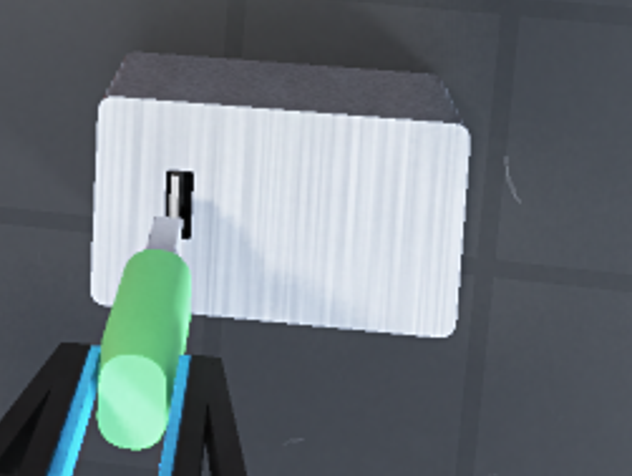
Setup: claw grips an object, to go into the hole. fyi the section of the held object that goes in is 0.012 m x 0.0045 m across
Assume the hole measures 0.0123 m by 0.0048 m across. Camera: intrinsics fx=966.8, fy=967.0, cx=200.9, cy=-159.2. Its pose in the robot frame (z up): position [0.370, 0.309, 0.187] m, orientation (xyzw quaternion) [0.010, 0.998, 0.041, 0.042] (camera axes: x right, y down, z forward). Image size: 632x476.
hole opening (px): (178,204)
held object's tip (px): (166,253)
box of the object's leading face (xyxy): [150, 215, 182, 291]
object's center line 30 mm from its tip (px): (138,373)
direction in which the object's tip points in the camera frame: [0.08, -0.08, 0.99]
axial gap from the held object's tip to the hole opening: 16.7 mm
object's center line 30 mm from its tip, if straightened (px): (137,373)
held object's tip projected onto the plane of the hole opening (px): (177,204)

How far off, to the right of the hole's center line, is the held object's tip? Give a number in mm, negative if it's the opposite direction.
-0.1

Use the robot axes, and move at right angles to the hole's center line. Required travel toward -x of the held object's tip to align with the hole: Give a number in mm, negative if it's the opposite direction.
+0.1

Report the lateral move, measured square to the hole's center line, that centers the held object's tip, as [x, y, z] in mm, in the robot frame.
[-0.1, 0.1, 0.0]

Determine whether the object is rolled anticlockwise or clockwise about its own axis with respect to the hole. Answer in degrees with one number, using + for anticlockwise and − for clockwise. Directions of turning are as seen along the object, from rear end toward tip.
0

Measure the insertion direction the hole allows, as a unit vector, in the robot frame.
[0.00, 0.00, -1.00]

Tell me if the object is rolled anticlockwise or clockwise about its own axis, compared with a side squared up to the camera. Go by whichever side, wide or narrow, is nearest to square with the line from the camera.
anticlockwise

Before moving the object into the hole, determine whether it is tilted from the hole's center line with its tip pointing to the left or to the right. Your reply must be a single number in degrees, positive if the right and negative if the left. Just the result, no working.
0

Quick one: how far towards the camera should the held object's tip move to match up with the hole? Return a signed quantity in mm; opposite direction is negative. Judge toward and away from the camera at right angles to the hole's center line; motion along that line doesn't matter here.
0.0
